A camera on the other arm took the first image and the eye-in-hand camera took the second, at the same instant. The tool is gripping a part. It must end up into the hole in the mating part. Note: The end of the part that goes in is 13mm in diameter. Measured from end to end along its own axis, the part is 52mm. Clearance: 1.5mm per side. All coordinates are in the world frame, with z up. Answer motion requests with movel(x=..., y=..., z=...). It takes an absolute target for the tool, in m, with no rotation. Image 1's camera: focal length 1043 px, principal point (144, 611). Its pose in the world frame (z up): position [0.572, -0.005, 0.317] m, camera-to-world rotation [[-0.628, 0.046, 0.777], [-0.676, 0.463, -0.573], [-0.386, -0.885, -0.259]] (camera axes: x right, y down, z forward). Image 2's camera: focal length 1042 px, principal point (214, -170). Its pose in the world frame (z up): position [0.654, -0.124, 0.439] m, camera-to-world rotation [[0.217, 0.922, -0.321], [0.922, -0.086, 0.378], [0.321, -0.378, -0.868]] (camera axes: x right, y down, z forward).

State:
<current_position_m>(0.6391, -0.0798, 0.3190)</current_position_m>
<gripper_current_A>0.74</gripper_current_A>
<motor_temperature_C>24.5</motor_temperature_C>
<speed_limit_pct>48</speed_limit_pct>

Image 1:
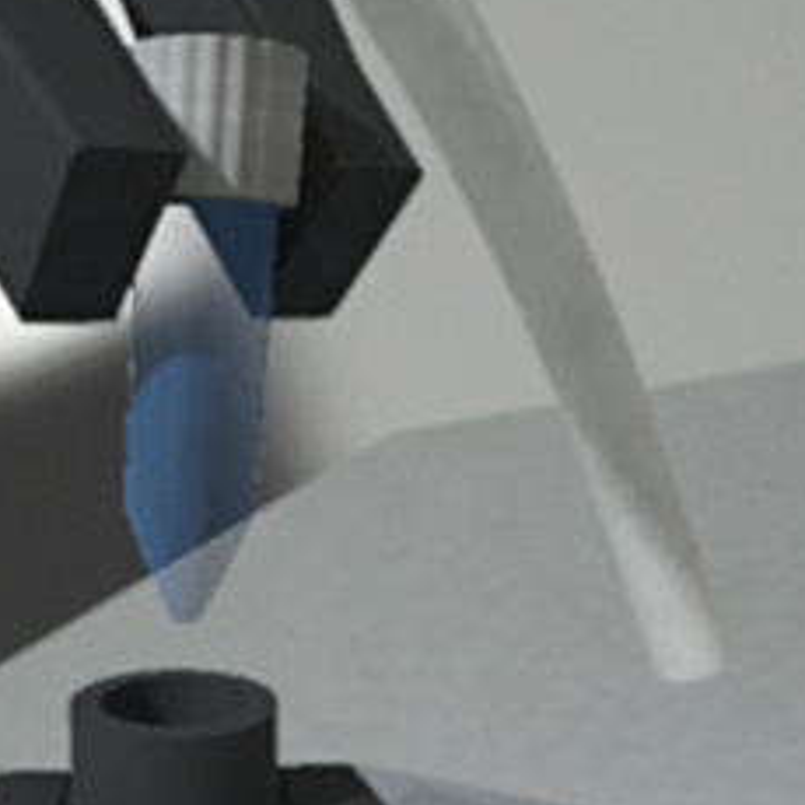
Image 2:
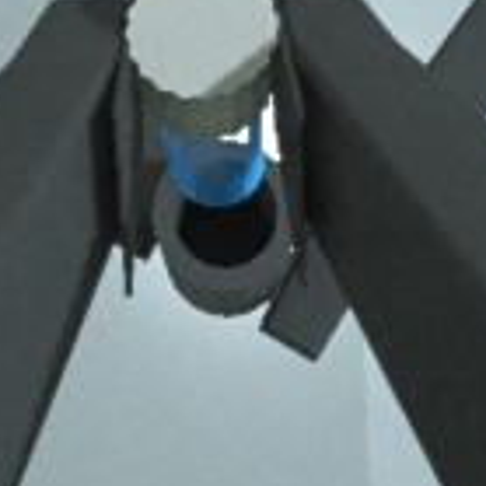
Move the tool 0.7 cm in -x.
movel(x=0.6321, y=-0.0798, z=0.3190)
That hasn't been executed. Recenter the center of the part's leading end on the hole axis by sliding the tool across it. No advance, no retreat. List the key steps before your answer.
Now at (0.6391, -0.0798, 0.3190)
Move by (0.0018, 0.0001, 0.0004)
x: 0.6391 + 0.0018 = 0.6409
y: -0.0798 + 0.0001 = -0.0797
z: 0.3190 + 0.0004 = 0.3194
=> movel(x=0.6409, y=-0.0797, z=0.3194)
